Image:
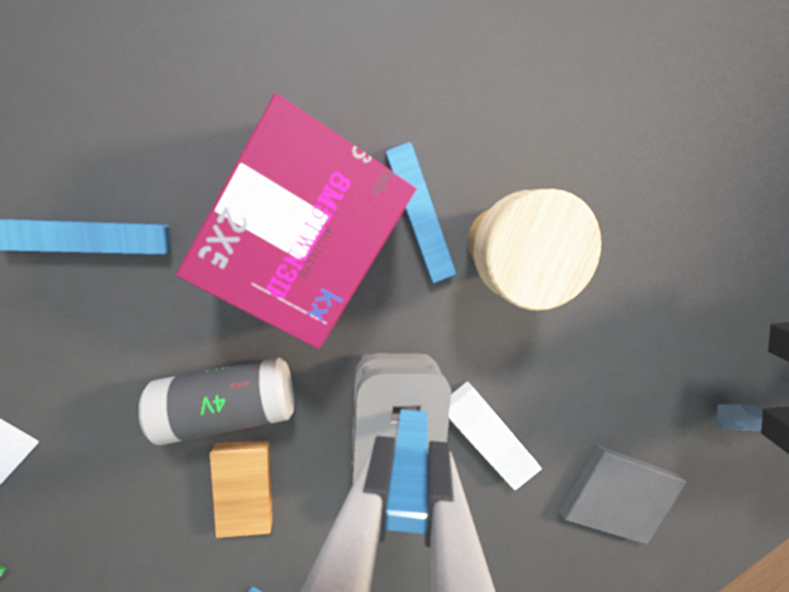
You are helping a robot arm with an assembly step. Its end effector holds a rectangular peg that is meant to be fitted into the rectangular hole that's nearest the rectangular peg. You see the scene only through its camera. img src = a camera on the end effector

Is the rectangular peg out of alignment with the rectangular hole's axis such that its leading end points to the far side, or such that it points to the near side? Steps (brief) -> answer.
Leading end at [414, 416]
50 mm back along its center line: [408, 495]
If it were straight, that would be at [443, 499]
The difference has a component of 13.4 px to the near side
At about 2.67 px/mm, that's 13.4 / 2.67 = 5.0 mm
Its rear end leans asin(5.0 / 50) = 6° that way, so its leading end points to the far side
Final answer: far side

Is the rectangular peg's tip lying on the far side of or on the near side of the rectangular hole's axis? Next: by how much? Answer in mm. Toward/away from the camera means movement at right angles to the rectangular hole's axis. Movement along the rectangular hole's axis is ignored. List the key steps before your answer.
Leading end at [414, 416], rectangular hole at [406, 414]
Gap along the axis ≈ 2.2 mm
Pushed straight in, it lands at [413, 414]
Its miss has a component of 2.1 px to the far side
Scale that way ≈ 2.05 px/mm
Offset = 2.1 / 2.05 = 1.0 mm
Final answer: far side, 1.0 mm
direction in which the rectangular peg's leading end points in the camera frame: [0.07, -0.21, 0.98]
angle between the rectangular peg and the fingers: 0°
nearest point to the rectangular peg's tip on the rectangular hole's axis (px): [406, 417]
